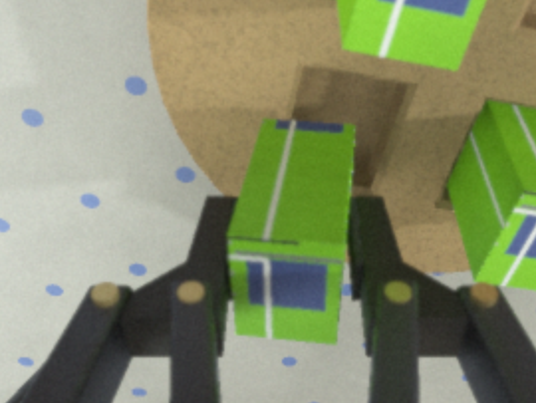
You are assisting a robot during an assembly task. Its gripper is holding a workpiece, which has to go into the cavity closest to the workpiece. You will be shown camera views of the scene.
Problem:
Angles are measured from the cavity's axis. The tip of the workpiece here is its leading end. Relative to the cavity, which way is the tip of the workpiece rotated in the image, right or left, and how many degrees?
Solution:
Right, 7 degrees

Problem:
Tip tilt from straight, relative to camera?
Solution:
2° away from the camera.

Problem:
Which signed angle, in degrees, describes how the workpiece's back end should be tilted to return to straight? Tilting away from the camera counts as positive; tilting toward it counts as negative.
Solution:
+2°

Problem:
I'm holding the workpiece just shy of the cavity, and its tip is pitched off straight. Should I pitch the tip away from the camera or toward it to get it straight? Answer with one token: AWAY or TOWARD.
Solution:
TOWARD

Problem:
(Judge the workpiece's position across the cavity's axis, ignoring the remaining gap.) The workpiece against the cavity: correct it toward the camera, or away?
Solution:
toward the camera

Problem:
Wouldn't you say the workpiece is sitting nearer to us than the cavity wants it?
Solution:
No

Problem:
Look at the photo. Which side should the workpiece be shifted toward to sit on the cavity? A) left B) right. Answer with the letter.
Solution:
B

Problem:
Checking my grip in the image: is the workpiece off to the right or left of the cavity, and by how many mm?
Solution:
Left, 8.0 mm

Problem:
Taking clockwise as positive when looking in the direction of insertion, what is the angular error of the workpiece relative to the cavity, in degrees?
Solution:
-12°

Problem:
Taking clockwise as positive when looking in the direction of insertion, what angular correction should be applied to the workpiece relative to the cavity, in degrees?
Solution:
12°

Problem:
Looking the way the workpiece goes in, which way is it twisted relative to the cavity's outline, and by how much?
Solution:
Counterclockwise, 12°
